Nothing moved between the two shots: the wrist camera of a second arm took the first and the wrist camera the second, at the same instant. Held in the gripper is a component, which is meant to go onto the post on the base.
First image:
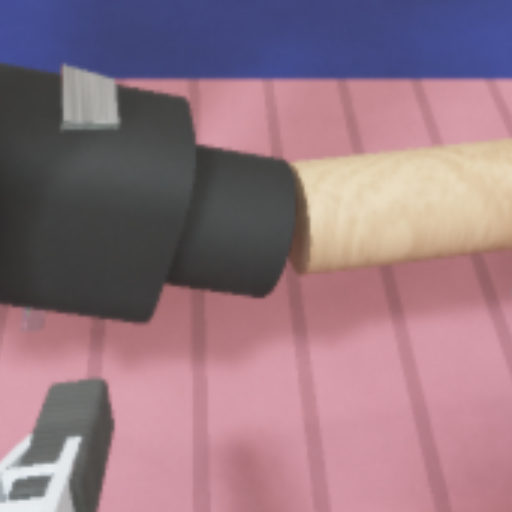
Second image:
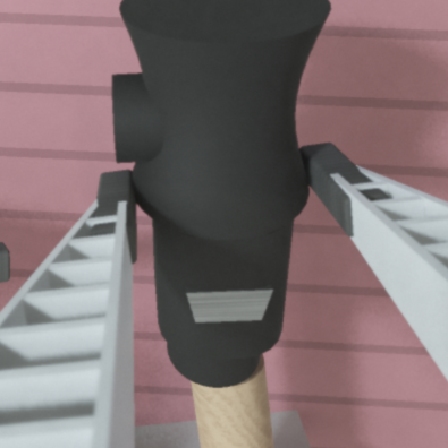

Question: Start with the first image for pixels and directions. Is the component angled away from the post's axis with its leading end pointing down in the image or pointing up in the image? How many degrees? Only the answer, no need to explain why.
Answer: Down, 15.2 deg

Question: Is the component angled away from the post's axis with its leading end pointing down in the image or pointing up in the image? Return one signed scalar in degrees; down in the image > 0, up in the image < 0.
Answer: 15.2

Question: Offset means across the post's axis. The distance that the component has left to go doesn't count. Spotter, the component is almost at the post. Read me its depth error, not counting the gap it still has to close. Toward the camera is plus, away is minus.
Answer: +3 mm

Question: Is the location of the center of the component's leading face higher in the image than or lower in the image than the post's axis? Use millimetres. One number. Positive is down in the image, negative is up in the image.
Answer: 1

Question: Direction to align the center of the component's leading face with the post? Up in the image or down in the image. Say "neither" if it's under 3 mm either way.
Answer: neither

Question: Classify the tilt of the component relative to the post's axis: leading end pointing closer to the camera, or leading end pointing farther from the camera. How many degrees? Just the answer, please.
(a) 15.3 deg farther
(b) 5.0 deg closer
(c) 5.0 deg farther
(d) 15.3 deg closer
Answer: c

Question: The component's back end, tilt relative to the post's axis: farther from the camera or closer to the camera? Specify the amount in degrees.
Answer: Closer, 5.0 deg
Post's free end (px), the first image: [294, 219]
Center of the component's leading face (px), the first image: [271, 228]
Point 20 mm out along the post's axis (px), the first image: [190, 231]
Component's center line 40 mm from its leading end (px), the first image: [59, 194]
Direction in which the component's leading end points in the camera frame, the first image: [0.97, 0.15, 0.21]
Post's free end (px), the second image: [225, 360]
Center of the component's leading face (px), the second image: [213, 347]
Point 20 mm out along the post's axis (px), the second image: [217, 298]
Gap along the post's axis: 5 mm
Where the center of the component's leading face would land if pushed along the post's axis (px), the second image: [215, 363]
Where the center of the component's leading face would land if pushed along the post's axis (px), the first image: [299, 225]

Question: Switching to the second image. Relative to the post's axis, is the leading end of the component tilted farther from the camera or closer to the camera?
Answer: Farther

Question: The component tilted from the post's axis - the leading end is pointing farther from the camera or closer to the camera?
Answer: Farther
